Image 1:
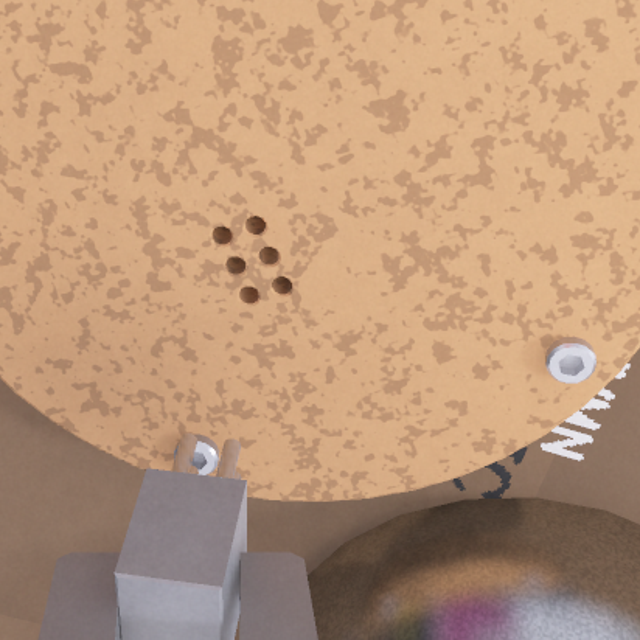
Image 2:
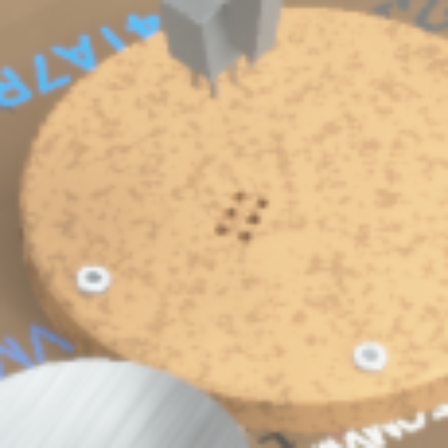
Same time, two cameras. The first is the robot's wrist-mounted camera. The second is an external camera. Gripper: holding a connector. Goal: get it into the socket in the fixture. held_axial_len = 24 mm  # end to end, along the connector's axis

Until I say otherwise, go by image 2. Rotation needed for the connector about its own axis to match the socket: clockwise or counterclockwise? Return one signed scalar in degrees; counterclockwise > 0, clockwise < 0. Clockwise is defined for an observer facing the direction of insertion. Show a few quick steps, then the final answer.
Across its tip, its midline runs from (203, 92) to (245, 57)
Matched to the socket, that would run from (213, 96) to (234, 53)
So it's rolled about 23° clockwise
So: 23

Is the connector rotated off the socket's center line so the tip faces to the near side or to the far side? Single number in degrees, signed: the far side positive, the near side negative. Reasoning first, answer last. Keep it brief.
If it were straight, the connector would be seen about 48° from end-on
It's seen about 44° from end-on
Its rear end leans 48 - 44 = 4° to the near side, so its tip points to the far side
So: 4

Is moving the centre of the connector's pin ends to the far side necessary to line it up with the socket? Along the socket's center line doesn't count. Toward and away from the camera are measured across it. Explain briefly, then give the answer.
Image 2: tip at (224, 74), socket at (241, 215)
Image 1: tip at (211, 473), socket at (251, 261)
Let g be the gap along the axis, d the offset away from image 2's camera, and s the offset to the right in image 2
s ≈ -3.4 mm
In image 2 it looks 26.6 mm out along the axis: 0.71 g + 0.71 d = 26.6
In image 1 it looks 25.3 mm out along the axis: 0.5 g - 0.51 d - 0.7 s = 25.3
Solving: g = 41.6 mm, d = -4.1 mm
So: Yes

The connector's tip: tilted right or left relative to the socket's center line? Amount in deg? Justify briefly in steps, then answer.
Tip at (224, 74)
10 mm back along its center line: (218, 37)
If it were straight, that would be at (224, 34)
The difference has a component of 6.2 px left
At about 5.29 px/mm, that's 6.2 / 5.29 = 1.2 mm
Its rear end leans asin(1.2 / 10) = 7° that way, so its tip points right
So: Right, 7°
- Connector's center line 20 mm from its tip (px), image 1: (177, 606)
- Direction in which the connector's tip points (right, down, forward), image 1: [0.18, -0.59, 0.78]
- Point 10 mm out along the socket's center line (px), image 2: (241, 179)
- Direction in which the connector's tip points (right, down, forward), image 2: [0.09, 0.60, 0.79]
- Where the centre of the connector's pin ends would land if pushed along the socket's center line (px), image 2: (224, 229)
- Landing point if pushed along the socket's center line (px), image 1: (253, 293)

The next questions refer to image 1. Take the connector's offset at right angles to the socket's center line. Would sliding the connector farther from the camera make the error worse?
Yes

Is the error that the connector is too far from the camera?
Yes
